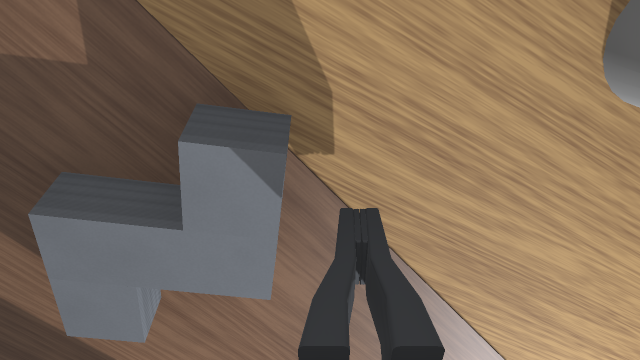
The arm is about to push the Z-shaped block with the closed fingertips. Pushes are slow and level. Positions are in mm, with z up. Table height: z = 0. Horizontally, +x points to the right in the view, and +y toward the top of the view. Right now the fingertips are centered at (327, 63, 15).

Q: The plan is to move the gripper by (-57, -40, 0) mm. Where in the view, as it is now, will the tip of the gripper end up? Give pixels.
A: (206, 305)

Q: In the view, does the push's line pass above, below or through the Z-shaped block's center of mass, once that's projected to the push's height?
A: Below it

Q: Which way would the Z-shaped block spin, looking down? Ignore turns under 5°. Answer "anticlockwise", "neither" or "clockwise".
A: clockwise

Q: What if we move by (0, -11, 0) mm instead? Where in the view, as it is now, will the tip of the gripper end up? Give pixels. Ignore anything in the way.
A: (355, 254)
